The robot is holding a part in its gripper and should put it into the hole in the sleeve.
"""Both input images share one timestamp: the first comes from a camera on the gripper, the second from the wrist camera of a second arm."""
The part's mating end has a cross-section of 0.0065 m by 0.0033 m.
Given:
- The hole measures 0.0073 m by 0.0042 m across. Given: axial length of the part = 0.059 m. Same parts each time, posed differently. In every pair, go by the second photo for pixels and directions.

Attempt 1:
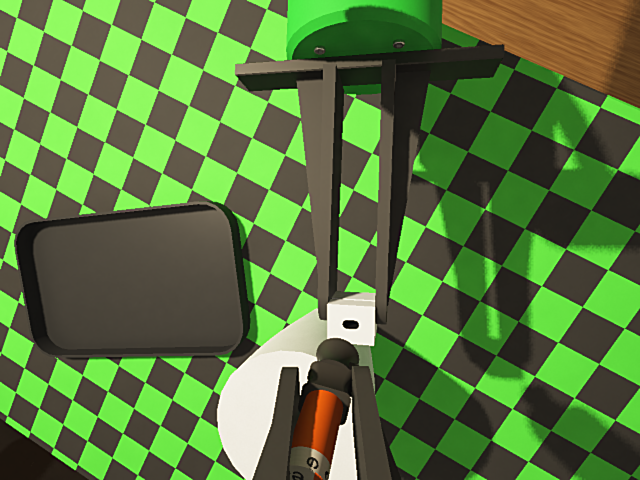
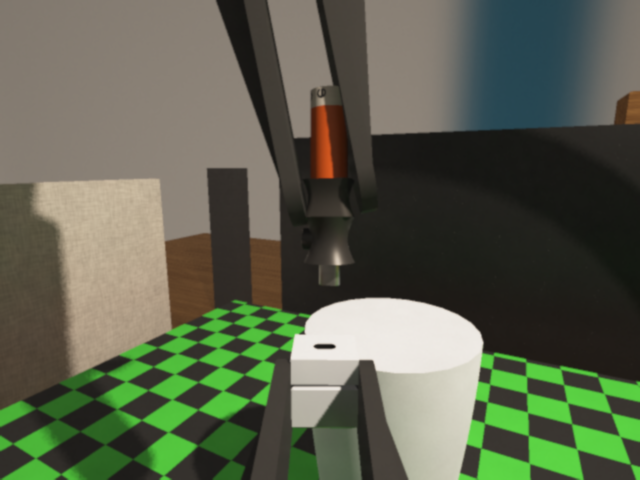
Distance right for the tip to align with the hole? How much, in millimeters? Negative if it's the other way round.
-1.4

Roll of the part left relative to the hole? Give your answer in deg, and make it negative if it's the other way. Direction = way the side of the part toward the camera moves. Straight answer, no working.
12

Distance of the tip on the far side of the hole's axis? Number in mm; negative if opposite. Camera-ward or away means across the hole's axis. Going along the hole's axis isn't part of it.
1.8

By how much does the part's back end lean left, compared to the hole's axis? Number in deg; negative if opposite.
0
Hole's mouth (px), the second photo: (324, 346)
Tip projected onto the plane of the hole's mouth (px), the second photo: (329, 343)

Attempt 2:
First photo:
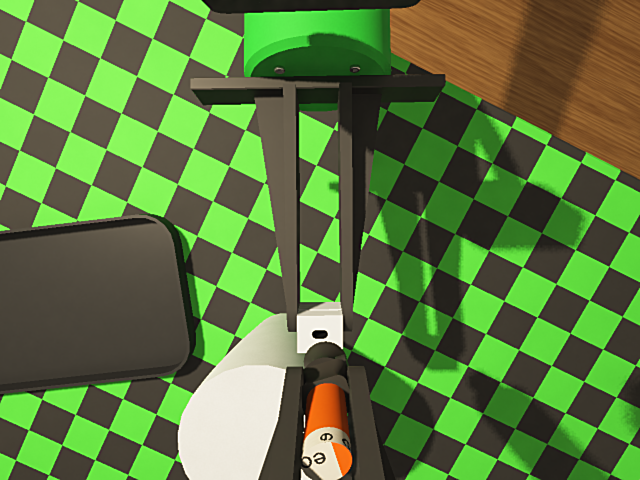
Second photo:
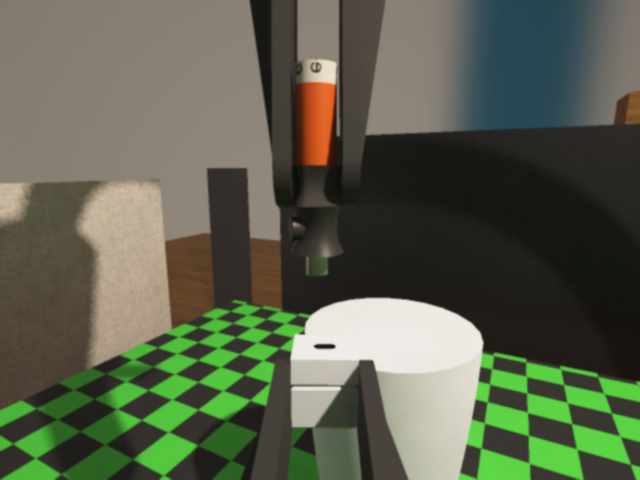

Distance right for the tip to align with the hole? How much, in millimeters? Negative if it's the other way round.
2.3

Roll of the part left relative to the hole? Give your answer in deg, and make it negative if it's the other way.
-17

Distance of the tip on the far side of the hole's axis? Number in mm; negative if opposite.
-1.1

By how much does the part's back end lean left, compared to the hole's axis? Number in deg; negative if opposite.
0
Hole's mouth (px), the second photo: (324, 346)
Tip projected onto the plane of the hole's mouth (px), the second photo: (317, 348)
